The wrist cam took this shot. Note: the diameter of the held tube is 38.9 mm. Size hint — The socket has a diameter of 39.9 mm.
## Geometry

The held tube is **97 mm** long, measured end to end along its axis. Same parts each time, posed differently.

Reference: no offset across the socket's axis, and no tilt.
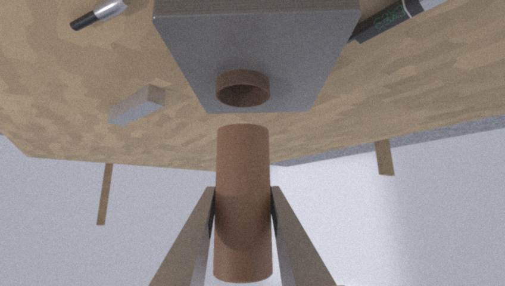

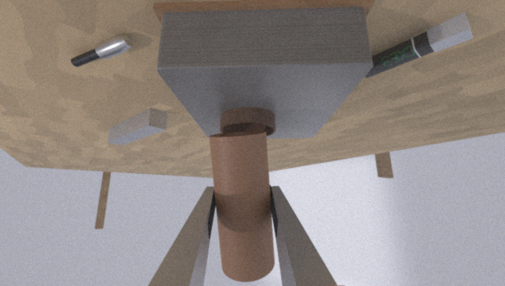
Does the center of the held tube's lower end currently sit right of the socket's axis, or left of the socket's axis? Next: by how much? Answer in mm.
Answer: 7.3 mm left
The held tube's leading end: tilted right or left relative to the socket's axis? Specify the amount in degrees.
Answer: 4.5 deg left
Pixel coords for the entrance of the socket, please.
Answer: (247, 131)
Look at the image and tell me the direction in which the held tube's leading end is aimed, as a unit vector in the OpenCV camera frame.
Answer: [-0.07, -0.99, -0.13]
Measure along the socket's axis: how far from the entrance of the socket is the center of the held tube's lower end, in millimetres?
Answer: 7.5 mm

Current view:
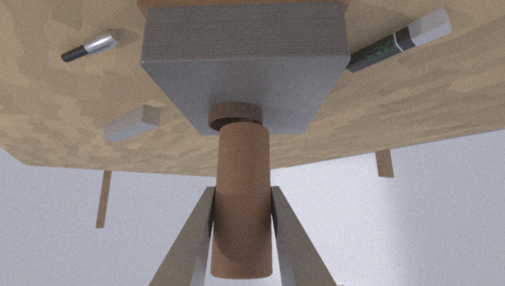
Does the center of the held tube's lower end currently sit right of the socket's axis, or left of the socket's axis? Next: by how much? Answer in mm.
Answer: 6.9 mm right
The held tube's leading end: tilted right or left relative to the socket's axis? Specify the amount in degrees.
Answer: 1.3 deg right
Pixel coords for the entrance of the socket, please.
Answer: (235, 126)
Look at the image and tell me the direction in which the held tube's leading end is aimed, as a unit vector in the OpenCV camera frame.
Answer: [0.01, -0.93, 0.38]
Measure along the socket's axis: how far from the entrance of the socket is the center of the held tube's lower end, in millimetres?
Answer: 5.9 mm

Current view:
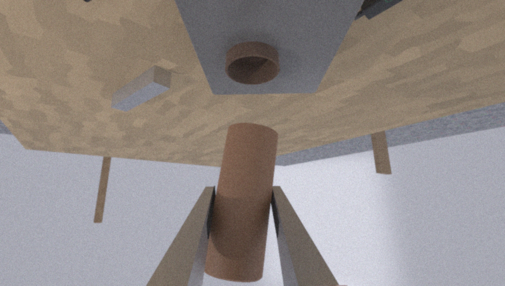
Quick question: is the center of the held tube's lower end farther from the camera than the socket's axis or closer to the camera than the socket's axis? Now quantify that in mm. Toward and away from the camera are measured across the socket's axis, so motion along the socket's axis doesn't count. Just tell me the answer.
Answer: 6.6 mm farther
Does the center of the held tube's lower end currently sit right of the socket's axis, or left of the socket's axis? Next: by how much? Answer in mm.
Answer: 0.1 mm left
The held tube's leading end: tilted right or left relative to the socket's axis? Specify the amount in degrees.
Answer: 8.5 deg right
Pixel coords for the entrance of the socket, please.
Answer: (252, 71)
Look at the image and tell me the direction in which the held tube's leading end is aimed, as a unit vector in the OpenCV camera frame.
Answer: [0.14, -0.94, 0.30]
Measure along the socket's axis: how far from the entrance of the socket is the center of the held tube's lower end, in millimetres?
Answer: 48.7 mm

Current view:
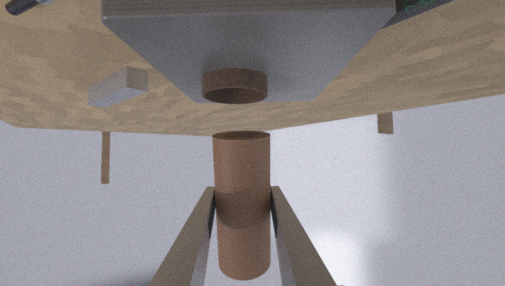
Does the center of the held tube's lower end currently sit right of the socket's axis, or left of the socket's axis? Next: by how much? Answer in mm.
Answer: 3.9 mm right
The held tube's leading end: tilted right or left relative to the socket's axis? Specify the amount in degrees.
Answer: 1.1 deg left
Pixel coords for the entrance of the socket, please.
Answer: (235, 96)
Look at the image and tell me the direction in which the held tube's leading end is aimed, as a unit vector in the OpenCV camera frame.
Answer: [-0.02, -0.98, -0.20]
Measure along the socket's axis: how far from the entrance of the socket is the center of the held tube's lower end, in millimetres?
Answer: 24.5 mm

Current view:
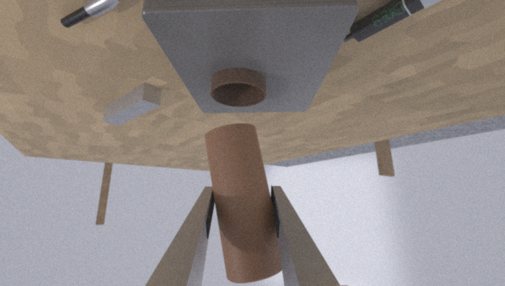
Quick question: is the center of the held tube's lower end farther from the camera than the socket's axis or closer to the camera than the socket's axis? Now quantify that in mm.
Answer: 4.3 mm farther
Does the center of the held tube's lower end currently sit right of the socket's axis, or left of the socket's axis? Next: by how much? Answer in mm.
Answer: 5.8 mm left
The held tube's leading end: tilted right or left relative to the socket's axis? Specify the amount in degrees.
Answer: 11.2 deg left
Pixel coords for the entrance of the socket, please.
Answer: (238, 96)
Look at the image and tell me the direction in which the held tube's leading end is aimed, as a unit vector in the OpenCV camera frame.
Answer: [-0.20, -0.95, 0.24]
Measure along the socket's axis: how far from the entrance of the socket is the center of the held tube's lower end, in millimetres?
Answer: 28.5 mm

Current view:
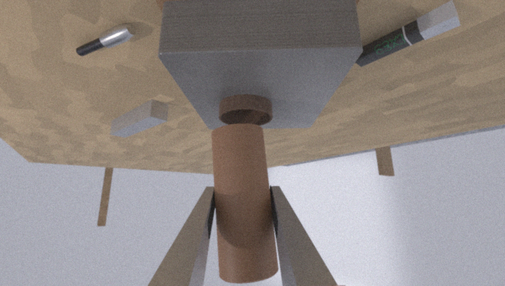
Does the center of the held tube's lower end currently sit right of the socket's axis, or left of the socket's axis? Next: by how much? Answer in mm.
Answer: 6.6 mm left
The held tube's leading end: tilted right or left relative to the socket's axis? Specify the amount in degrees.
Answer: 5.0 deg left
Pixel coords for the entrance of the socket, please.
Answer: (245, 118)
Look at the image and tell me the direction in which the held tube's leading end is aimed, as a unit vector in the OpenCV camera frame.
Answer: [-0.10, -0.97, 0.24]
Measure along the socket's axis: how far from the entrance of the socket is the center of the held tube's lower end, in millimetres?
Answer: 13.3 mm

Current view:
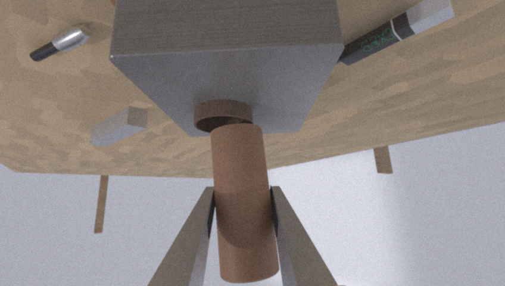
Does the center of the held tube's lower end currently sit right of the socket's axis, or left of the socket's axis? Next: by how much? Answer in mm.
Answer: 9.2 mm right
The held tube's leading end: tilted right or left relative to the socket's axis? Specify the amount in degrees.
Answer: 4.2 deg left
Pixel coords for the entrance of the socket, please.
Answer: (223, 125)
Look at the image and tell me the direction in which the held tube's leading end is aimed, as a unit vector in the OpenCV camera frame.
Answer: [-0.11, -0.96, 0.24]
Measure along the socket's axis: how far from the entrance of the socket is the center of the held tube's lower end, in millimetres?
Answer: 3.0 mm
